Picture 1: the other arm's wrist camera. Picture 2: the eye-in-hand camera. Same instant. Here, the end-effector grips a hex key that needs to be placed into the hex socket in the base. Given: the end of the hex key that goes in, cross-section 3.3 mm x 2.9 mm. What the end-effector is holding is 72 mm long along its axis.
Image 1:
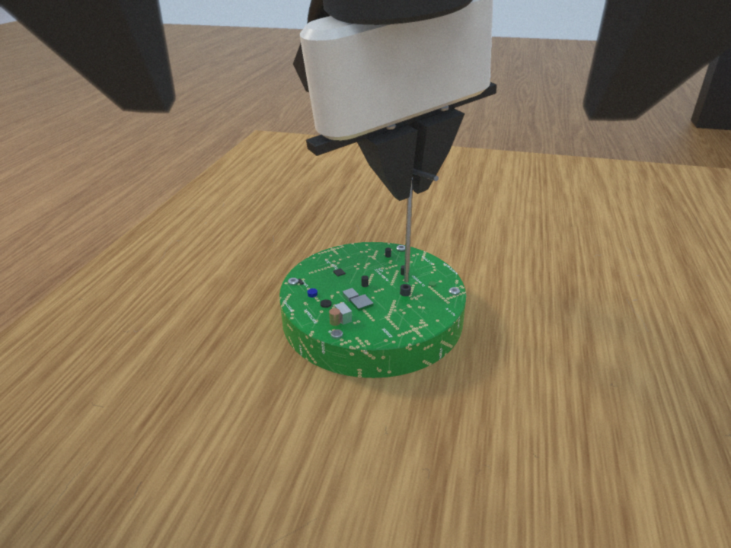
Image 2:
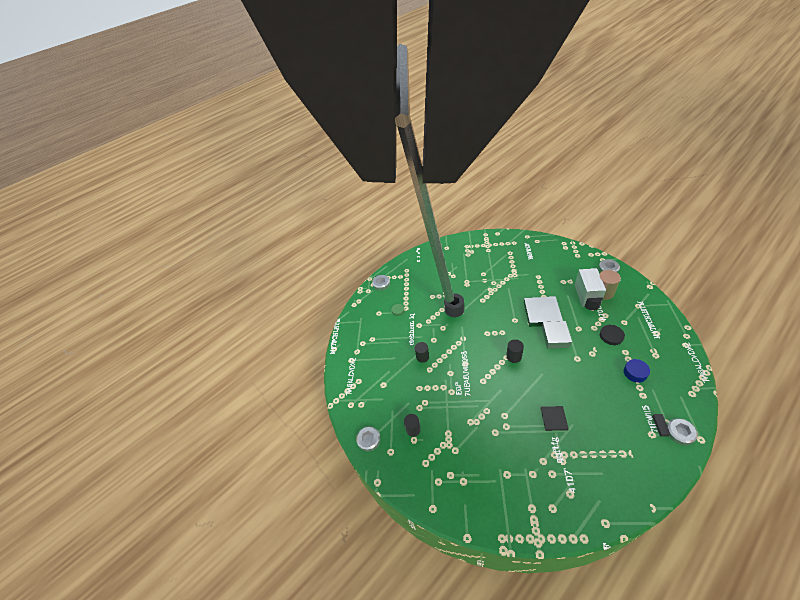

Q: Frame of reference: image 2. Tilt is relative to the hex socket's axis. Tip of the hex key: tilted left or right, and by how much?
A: Right by 6°

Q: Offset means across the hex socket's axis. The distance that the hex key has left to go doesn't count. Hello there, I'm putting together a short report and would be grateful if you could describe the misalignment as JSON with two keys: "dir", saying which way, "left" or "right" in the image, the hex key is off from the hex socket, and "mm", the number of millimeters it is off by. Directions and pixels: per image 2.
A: {"dir": "left", "mm": 1.4}

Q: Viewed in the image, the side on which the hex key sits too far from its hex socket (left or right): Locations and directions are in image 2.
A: Left

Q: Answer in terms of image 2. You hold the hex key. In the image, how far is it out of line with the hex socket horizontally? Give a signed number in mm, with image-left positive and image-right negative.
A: +1.4 mm

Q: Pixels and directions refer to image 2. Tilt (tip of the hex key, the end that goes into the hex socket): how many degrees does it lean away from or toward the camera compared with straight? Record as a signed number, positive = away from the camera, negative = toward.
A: 10°

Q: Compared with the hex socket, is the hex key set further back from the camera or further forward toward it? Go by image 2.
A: Further forward

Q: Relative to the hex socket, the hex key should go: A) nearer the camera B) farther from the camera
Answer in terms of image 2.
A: B

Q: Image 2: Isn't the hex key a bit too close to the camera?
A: Yes
